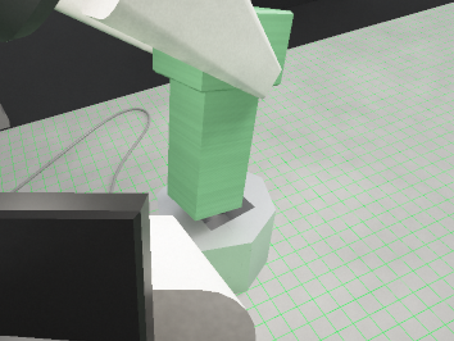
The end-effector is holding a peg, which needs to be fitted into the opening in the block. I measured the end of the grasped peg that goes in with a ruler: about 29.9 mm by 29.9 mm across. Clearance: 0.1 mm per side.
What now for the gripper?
Swing the peg's upper end 7° left and 16° closer to the camera, pivoting on its tip. Move the peg 8.3 mm right and 5.7 mm farther from the camera. Then push it straight in.

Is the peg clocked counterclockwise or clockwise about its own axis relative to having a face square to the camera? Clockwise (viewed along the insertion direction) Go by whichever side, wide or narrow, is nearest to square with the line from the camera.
counterclockwise
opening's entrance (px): (218, 202)
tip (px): (203, 200)
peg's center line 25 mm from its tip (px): (207, 159)
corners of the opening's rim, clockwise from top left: (183, 198), (224, 177), (255, 207), (211, 231)
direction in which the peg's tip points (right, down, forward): [-0.06, 0.84, 0.54]
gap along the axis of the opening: 8.4 mm
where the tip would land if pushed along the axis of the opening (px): (204, 210)
